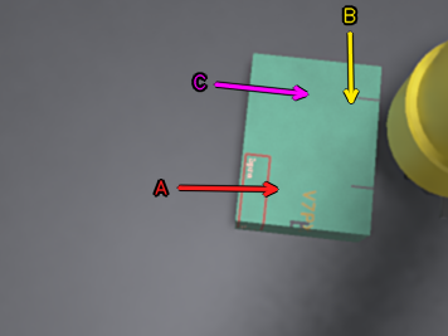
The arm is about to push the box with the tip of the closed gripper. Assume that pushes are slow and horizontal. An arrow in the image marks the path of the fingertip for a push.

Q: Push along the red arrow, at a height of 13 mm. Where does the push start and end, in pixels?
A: From (179, 187) to (275, 189)

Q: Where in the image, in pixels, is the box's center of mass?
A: (306, 149)

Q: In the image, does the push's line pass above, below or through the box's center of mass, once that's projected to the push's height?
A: Below it

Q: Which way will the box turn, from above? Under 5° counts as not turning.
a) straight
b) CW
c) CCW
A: c
